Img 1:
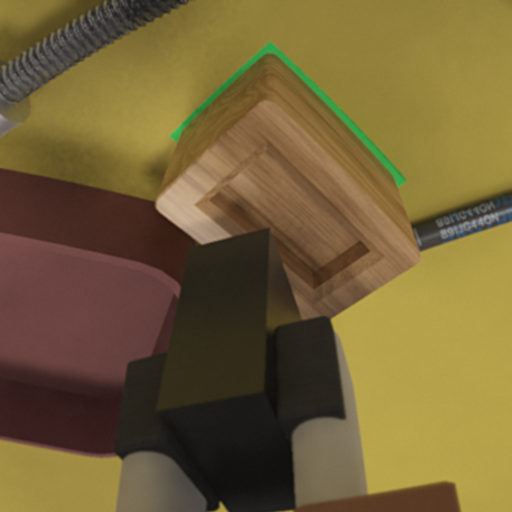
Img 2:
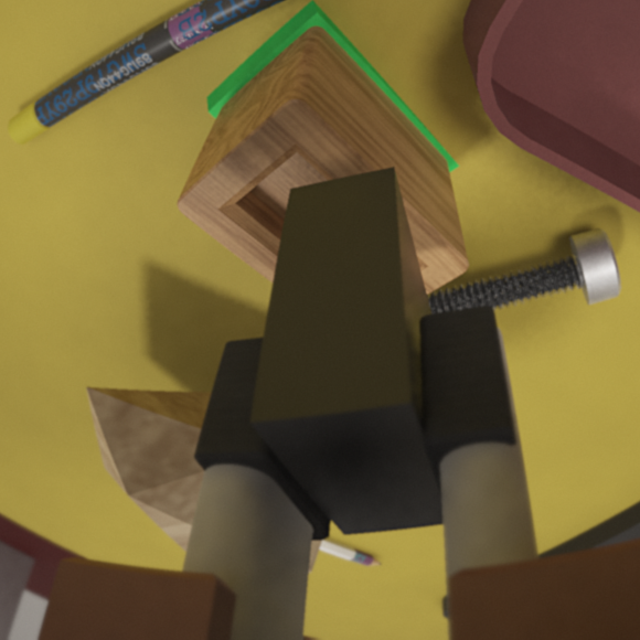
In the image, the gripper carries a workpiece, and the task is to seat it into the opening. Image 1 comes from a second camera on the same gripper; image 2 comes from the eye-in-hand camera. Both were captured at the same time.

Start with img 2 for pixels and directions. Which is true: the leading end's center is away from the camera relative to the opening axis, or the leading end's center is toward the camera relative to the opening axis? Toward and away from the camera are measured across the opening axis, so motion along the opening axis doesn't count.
toward
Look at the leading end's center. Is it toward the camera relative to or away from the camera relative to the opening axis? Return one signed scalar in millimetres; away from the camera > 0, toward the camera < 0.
-8
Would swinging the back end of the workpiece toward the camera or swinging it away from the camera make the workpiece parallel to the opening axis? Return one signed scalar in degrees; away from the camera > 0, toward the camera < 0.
0.7
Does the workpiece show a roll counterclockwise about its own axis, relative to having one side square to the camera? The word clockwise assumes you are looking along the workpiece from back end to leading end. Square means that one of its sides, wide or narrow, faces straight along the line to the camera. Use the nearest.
yes
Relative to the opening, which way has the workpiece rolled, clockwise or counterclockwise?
clockwise
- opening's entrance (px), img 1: (292, 230)
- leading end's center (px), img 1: (255, 300)
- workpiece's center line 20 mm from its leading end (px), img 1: (250, 376)
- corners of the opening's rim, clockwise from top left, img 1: (207, 205), (266, 154), (371, 256), (314, 295)
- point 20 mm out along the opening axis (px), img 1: (294, 290)
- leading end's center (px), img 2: (367, 257)
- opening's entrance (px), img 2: (326, 239)
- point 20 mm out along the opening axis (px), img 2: (319, 321)
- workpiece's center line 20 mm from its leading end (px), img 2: (368, 359)
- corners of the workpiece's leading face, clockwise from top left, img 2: (290, 188), (394, 166), (432, 314), (347, 329)
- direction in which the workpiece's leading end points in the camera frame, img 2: [-0.05, -0.60, 0.80]
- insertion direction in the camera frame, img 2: [-0.04, -0.61, 0.79]
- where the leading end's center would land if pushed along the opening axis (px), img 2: (367, 206)
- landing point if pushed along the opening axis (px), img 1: (257, 260)
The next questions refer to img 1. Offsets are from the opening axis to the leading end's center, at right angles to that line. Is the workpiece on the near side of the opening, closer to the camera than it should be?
No
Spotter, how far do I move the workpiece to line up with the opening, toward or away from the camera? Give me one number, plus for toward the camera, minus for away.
+8 mm
